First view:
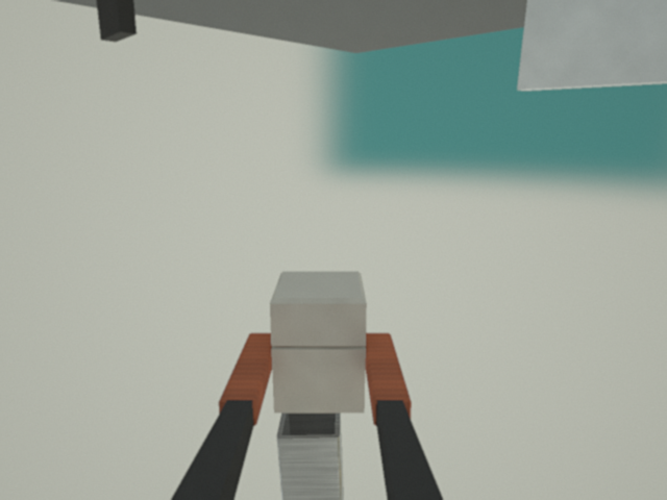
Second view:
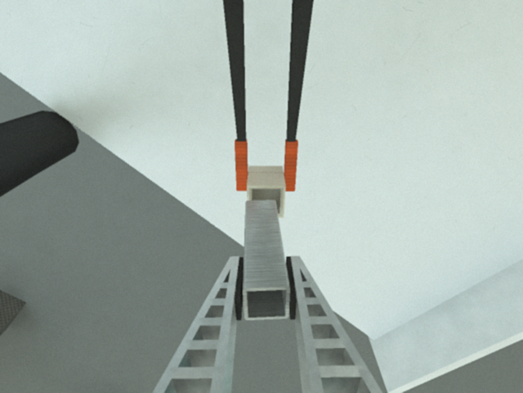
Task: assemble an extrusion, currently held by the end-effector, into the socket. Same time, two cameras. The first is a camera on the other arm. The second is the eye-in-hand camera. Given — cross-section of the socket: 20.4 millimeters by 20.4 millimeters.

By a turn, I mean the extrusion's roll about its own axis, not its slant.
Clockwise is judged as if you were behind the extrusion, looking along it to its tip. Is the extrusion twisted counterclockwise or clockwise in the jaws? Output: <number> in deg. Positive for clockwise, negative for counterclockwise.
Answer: 0
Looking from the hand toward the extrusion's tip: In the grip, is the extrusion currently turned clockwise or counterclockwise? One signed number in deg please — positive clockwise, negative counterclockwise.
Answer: 0
